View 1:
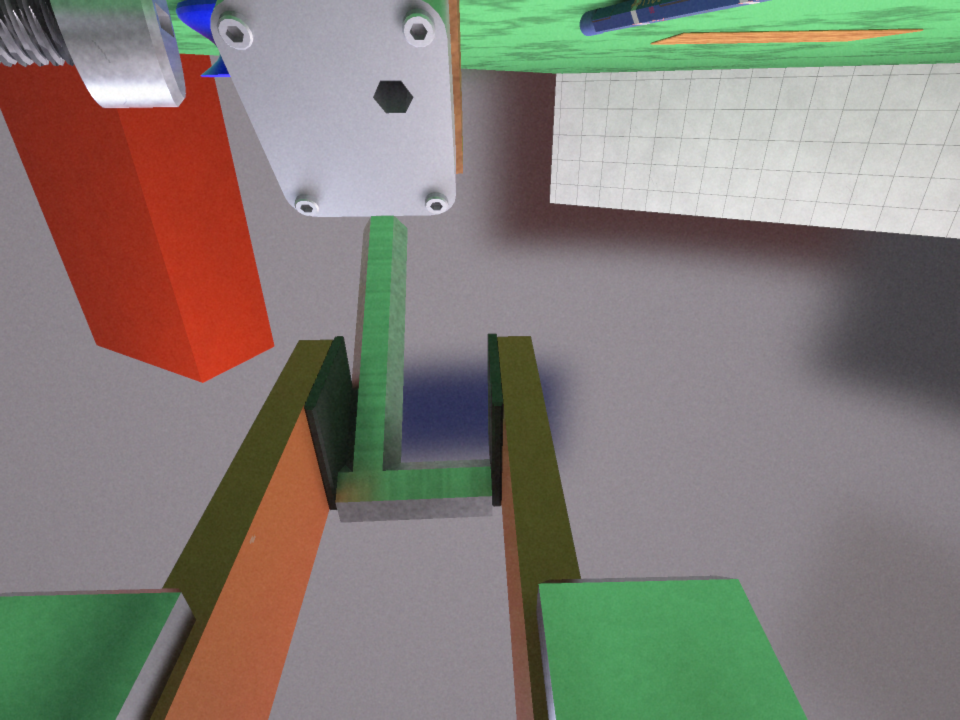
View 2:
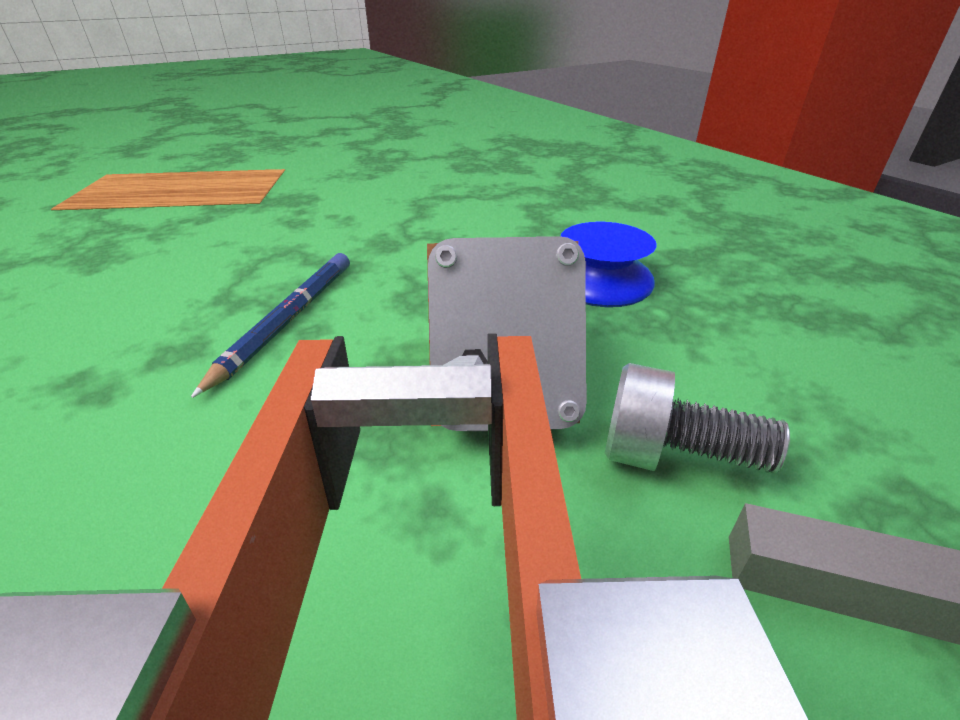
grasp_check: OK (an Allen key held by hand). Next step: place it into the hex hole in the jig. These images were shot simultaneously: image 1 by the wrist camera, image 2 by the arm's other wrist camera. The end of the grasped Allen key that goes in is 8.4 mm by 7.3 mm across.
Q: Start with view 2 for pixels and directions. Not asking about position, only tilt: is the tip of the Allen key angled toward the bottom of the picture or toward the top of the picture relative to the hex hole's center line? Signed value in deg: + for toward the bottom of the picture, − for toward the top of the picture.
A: 1
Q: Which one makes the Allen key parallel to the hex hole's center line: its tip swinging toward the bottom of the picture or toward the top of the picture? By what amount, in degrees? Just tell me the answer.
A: Up, 1°
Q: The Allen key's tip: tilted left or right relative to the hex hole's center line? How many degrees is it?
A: Right, 1°
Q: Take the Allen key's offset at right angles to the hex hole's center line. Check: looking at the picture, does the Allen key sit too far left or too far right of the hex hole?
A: Too far left
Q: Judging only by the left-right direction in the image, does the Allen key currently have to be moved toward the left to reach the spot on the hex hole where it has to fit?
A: No
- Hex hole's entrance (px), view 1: (393, 97)
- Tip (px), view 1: (385, 227)
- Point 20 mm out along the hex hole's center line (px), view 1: (387, 159)
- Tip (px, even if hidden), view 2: (469, 371)
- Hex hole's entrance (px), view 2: (473, 362)
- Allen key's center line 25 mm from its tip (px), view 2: (465, 379)
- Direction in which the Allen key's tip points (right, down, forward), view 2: [0.01, -0.03, 1.00]
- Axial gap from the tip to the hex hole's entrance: 38 mm
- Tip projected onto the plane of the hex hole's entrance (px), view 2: (470, 361)
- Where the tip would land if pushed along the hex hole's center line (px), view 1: (396, 98)
